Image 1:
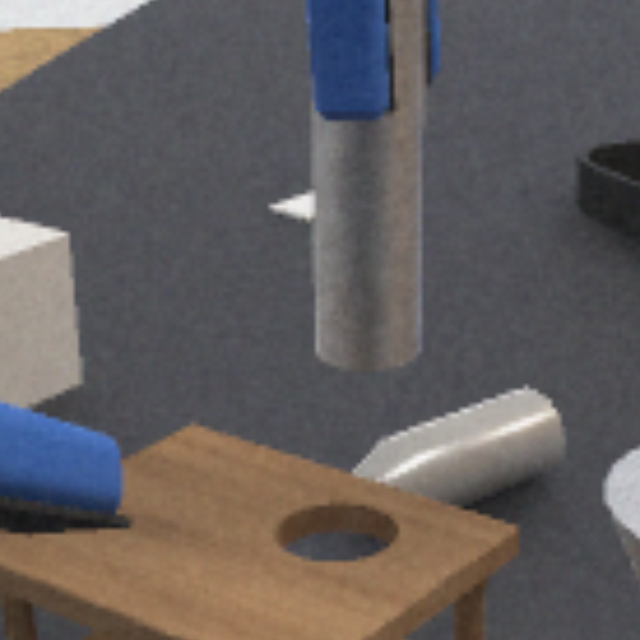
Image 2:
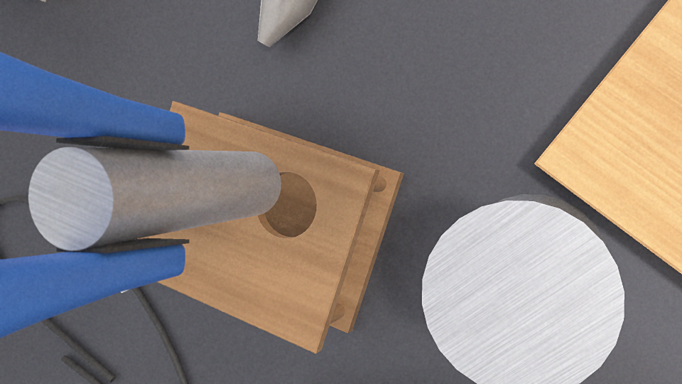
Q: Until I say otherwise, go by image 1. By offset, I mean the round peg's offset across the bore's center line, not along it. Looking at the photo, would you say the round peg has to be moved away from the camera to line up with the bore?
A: No
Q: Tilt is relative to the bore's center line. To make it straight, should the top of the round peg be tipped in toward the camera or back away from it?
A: It should be tipped 3 degrees back away from the camera.
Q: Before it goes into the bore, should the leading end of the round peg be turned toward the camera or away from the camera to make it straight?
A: toward
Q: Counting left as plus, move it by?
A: 5.4 mm
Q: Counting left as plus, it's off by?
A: -5.4 mm
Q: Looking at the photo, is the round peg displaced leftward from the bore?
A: No
